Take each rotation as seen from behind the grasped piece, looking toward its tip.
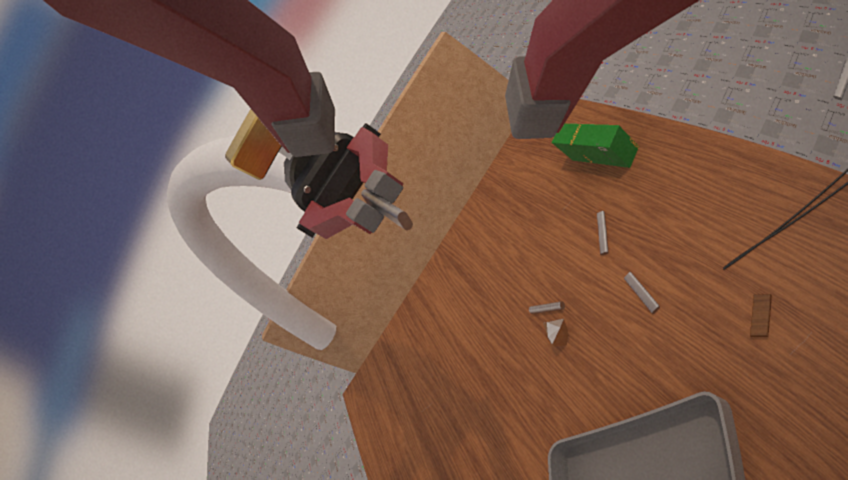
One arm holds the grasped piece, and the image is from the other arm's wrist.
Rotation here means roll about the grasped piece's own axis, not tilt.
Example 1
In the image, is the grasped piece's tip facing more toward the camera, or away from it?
Toward
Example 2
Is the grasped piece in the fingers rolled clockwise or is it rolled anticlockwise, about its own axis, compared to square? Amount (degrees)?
21° anticlockwise
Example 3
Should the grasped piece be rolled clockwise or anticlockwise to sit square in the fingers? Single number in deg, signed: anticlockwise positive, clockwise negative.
-21
